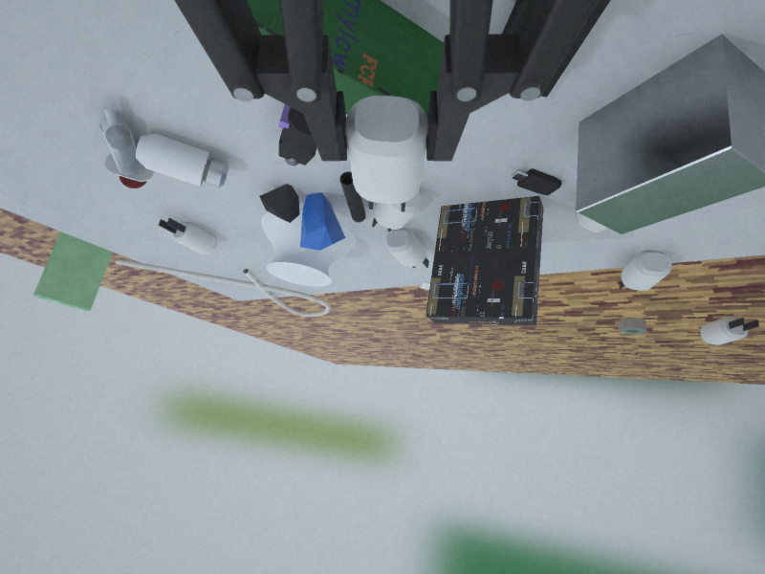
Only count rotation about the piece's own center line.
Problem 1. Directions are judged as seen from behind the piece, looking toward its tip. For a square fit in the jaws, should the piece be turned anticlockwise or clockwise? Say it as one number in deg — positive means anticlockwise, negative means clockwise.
5
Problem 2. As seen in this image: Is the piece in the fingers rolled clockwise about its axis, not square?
yes
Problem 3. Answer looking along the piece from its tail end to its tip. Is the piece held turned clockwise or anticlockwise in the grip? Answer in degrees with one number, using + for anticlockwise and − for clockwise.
-5
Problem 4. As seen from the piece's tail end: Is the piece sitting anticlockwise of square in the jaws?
no
